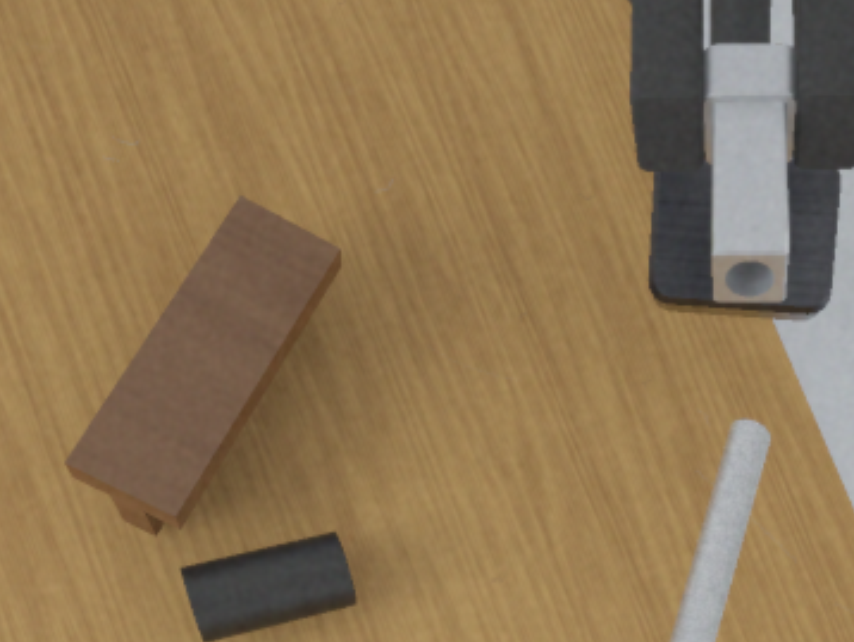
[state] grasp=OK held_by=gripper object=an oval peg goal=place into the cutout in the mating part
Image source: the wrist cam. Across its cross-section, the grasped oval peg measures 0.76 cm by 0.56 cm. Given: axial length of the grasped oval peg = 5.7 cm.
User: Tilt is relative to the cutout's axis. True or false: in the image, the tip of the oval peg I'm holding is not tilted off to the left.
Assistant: True
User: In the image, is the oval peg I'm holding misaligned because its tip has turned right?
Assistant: Yes
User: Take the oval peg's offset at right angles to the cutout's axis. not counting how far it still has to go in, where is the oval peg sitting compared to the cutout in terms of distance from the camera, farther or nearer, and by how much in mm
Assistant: farther, 4 mm
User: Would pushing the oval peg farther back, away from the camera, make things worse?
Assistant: Yes
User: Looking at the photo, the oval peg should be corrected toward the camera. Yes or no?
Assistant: Yes
